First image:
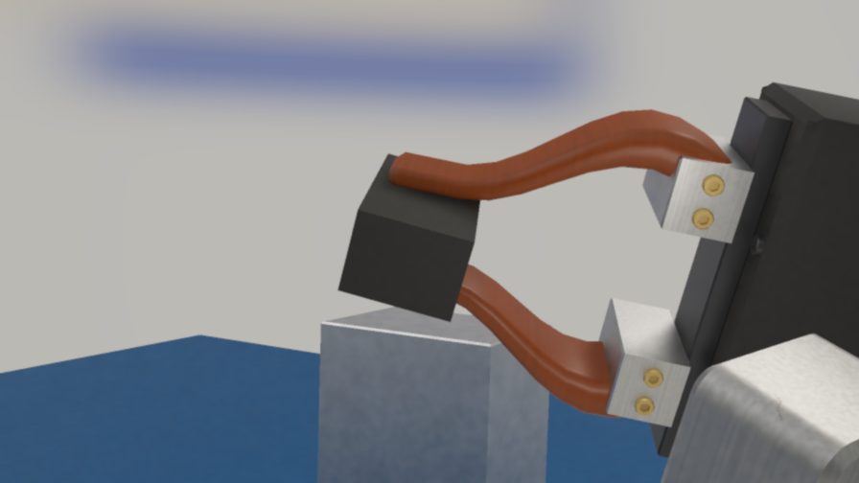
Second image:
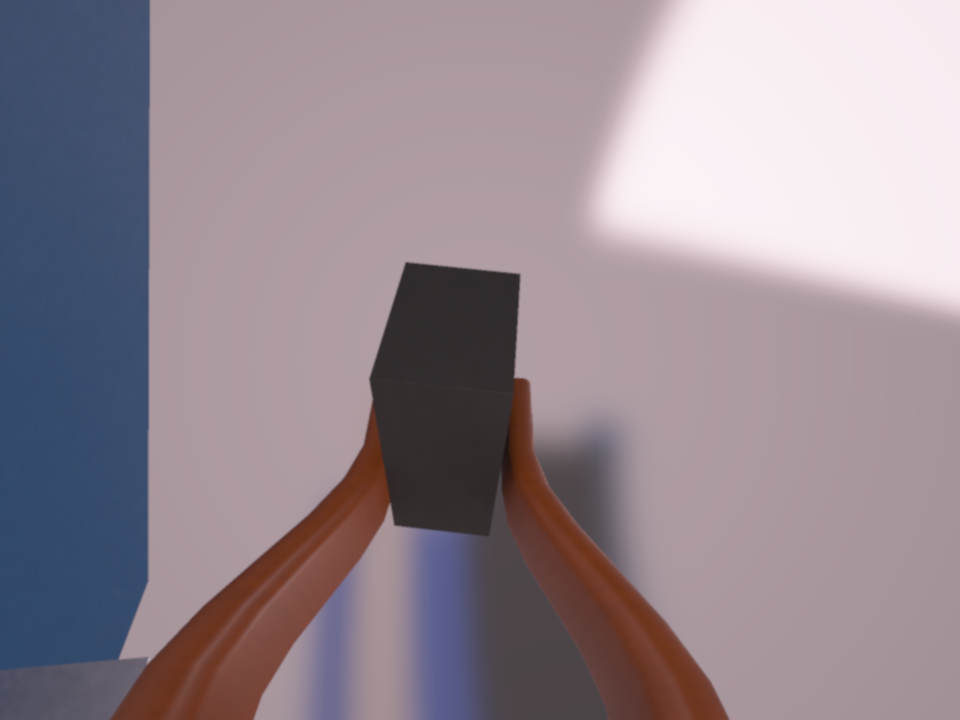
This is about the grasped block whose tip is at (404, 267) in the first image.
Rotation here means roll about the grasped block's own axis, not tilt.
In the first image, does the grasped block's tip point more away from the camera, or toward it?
Toward
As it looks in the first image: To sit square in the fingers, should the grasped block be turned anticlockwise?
Yes
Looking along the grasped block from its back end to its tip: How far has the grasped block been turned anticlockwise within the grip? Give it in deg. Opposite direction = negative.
4
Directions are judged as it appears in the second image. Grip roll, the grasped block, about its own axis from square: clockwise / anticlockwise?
Clockwise
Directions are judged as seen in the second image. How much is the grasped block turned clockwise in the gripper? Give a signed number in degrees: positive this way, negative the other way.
4
